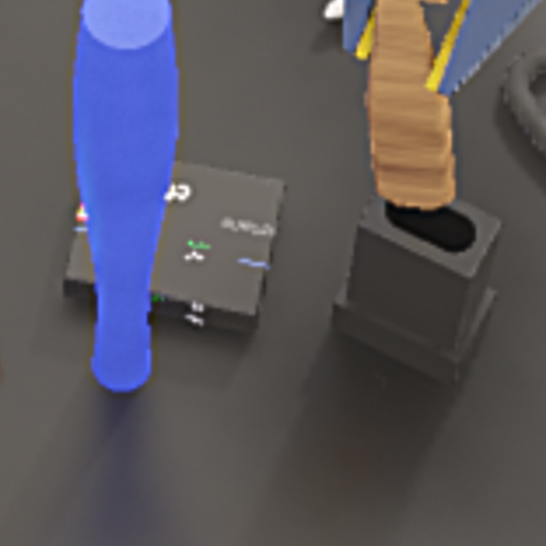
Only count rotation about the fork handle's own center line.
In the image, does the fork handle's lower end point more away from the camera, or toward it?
away
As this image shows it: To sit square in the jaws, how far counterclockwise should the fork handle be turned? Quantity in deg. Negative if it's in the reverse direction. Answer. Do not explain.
-17
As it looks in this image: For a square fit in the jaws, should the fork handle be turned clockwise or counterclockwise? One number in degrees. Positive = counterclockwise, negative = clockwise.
-17
